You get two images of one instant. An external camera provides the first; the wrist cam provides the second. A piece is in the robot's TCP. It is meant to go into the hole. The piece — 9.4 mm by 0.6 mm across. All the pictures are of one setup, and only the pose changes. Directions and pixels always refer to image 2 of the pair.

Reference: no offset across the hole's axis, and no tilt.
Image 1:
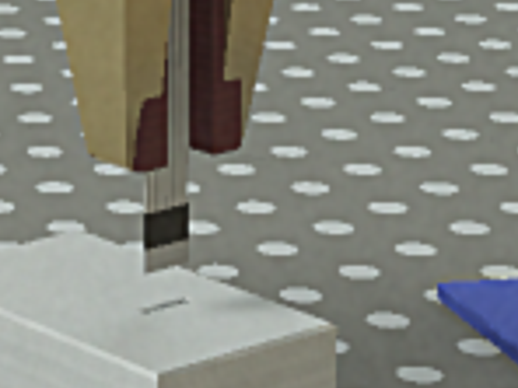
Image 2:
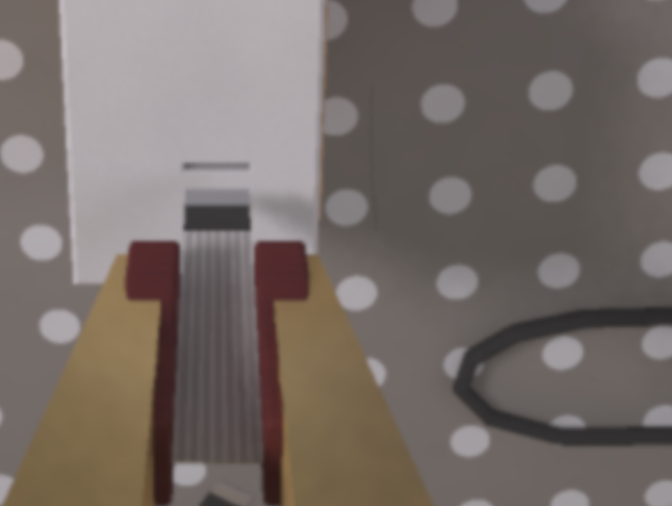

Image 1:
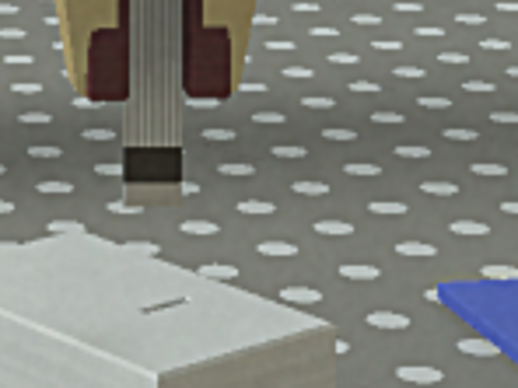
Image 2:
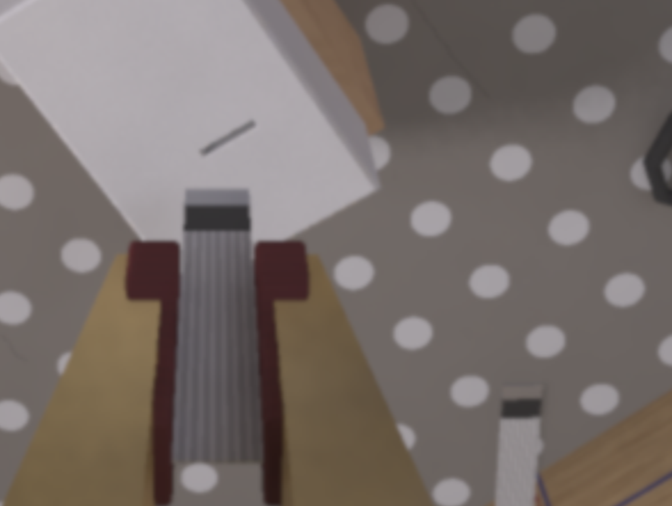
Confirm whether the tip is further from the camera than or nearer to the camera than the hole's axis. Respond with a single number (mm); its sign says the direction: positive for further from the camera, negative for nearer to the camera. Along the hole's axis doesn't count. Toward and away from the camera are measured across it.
-1.1

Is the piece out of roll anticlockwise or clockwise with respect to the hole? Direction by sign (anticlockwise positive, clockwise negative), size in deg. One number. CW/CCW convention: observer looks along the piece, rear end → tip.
-33
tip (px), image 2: (217, 190)
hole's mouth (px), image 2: (229, 139)
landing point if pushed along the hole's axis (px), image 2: (217, 133)

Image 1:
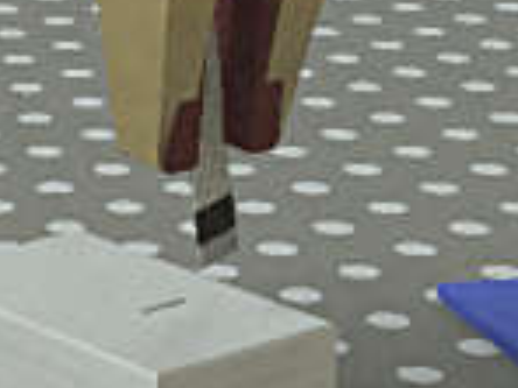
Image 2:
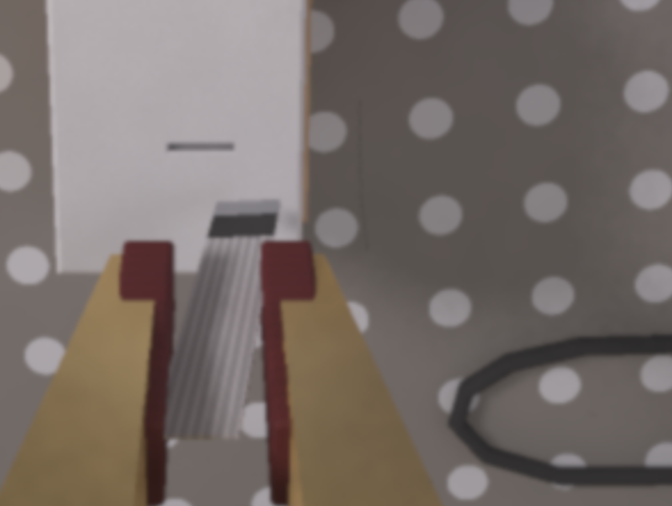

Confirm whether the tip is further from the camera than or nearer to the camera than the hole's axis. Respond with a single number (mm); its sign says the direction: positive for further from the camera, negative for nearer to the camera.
5.0

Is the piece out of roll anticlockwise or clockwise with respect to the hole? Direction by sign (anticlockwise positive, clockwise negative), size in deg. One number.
8
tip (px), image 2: (248, 202)
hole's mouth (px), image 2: (201, 148)
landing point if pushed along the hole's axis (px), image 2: (247, 177)
